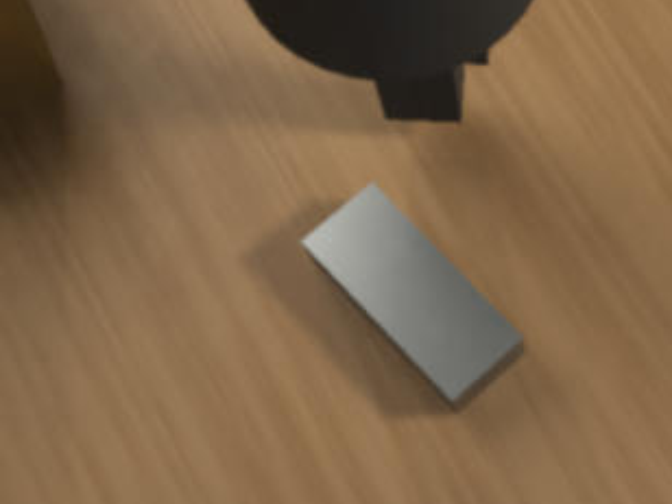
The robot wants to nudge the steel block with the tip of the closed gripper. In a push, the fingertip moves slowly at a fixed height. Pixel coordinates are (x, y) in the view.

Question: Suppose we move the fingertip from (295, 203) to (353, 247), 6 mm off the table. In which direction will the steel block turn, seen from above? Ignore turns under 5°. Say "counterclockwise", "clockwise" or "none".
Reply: none

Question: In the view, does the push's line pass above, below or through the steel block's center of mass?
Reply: Through it

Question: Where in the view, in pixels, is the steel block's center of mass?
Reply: (414, 298)
